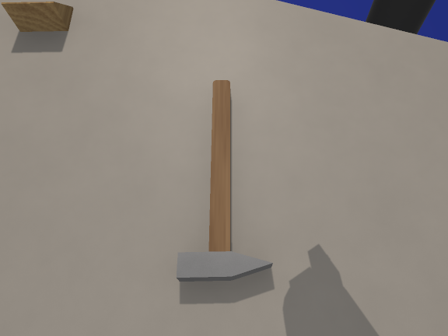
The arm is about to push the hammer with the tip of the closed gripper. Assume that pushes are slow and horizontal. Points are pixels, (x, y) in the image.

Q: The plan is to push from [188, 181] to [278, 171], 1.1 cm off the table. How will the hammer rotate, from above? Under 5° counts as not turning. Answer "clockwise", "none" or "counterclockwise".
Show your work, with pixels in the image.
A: In the image, it goes mostly right.
The center of mass is at [217, 250].
The push's line passes above the center of mass.
Pushing right, above the center of mass, turns it clockwise.
Answer: clockwise
